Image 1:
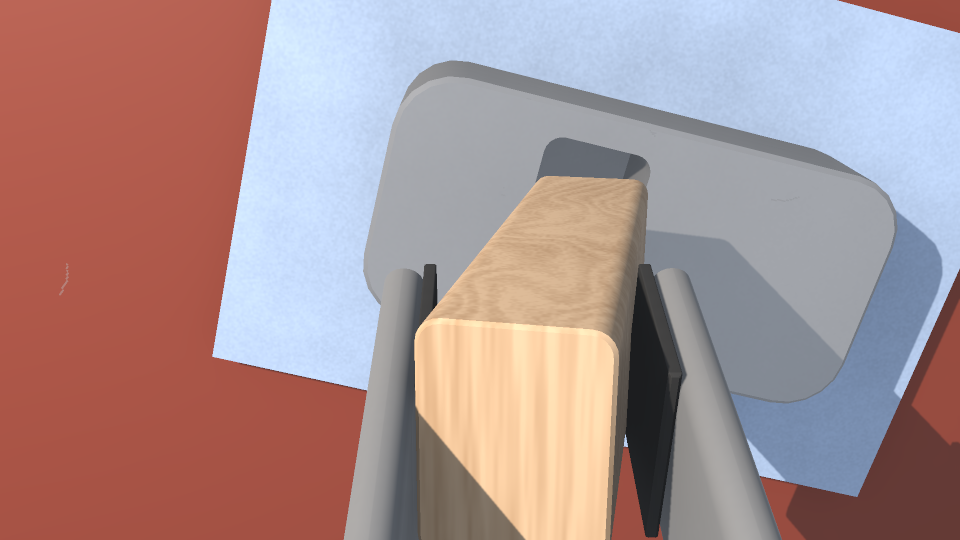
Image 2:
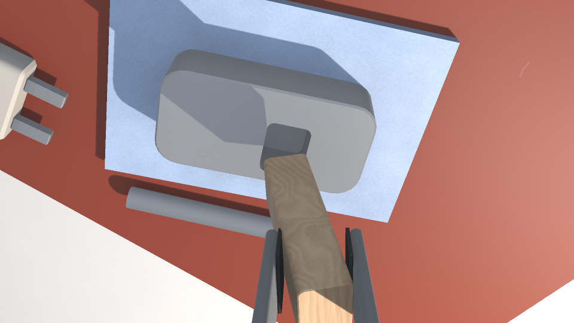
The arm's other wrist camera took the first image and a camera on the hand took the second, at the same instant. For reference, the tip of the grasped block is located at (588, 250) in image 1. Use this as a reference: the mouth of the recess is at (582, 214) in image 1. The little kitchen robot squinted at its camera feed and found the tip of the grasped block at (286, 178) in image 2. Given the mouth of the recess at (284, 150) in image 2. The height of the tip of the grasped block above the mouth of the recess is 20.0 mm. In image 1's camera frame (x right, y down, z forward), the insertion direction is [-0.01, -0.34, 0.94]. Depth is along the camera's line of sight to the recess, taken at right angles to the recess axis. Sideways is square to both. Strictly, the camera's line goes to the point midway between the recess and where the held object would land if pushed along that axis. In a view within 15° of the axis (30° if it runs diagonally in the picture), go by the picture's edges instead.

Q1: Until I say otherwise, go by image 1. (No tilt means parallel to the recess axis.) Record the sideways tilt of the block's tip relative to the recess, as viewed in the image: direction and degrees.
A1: Right, 10°
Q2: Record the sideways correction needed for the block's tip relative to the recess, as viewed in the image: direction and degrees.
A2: Left, 10°
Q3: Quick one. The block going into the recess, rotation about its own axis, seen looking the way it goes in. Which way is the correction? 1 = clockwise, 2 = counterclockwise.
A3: 1
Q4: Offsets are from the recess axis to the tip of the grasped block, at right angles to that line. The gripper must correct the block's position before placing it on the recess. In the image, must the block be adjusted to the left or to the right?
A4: To the right
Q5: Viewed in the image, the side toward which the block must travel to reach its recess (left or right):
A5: Right
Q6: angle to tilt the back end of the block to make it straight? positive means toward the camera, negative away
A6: -8°
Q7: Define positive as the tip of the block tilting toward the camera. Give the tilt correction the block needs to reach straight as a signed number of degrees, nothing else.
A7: 8
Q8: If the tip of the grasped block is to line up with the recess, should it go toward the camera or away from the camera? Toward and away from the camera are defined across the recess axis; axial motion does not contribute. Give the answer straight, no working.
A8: Away
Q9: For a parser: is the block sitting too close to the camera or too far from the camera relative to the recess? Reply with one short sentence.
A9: It is too close to the camera.
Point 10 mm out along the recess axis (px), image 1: (589, 231)
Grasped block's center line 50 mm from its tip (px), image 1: (538, 382)
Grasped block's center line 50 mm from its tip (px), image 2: (314, 275)
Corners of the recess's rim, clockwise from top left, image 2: (268, 121), (312, 130), (299, 177), (258, 169)
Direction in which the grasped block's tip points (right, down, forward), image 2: [-0.18, -0.58, 0.80]
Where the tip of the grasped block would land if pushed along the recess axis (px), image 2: (288, 151)
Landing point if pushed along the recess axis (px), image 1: (574, 213)
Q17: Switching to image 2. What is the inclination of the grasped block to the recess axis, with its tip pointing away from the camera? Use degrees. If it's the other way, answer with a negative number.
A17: -2
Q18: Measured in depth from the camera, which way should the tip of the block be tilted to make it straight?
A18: Away from the camera
